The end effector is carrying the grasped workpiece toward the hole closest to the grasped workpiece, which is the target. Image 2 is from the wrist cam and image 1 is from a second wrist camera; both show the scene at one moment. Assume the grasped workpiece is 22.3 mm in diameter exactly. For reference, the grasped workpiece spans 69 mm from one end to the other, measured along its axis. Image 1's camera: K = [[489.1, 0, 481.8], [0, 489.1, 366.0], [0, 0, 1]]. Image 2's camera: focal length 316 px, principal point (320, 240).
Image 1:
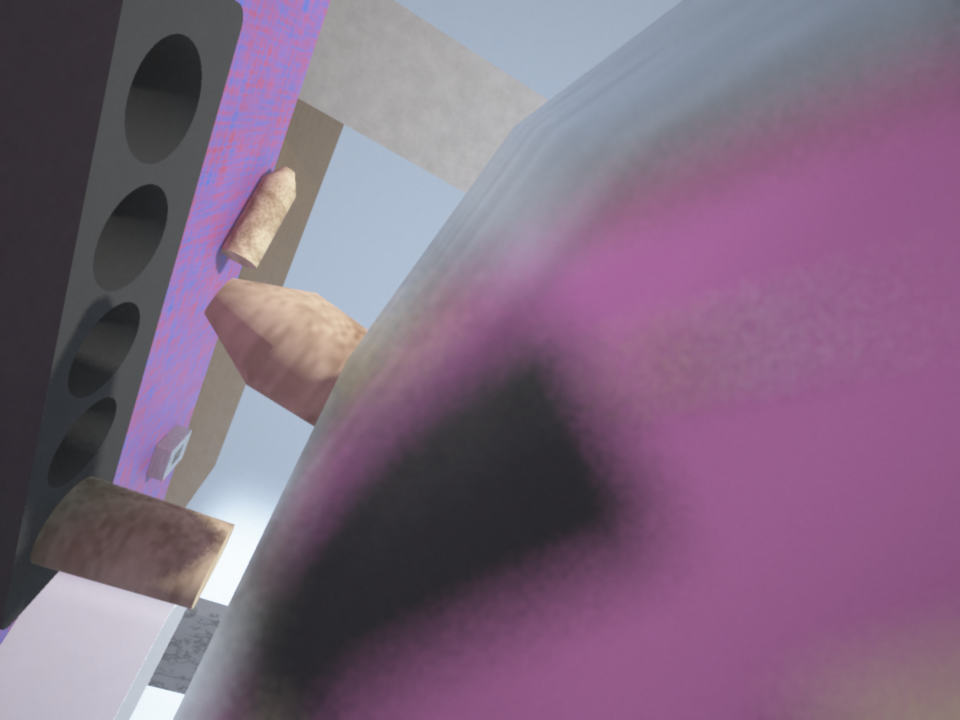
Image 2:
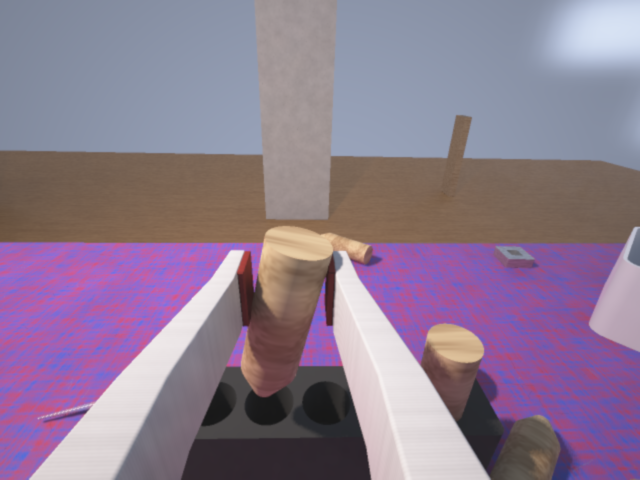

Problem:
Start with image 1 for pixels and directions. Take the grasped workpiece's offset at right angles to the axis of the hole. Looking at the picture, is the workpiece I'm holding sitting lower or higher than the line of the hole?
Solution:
lower
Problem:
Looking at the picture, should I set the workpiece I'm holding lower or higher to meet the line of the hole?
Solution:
higher
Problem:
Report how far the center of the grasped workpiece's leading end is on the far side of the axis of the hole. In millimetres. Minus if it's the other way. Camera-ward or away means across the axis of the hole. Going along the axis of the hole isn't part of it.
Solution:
-7.3
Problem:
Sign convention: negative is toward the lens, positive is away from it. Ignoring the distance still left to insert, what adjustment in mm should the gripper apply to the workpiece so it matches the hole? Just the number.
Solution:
7.3
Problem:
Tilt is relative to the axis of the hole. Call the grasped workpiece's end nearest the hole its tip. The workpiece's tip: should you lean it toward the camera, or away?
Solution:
away
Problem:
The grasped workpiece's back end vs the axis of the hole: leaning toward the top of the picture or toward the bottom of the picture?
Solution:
down
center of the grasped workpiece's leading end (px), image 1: (219, 296)
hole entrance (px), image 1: (133, 238)
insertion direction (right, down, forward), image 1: [-0.88, -0.41, -0.24]
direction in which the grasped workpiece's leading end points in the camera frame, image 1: [-0.75, -0.57, -0.32]
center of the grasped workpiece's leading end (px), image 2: (264, 387)
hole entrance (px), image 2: (269, 402)
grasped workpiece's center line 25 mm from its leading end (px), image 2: (274, 343)
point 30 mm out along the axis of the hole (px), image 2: (266, 354)
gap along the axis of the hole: 19.8 mm
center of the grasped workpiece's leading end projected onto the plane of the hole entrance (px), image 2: (266, 418)
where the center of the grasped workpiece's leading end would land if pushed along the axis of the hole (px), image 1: (107, 246)
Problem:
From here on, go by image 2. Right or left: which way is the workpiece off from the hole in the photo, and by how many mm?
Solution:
Left, 1.8 mm
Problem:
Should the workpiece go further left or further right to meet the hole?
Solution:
right
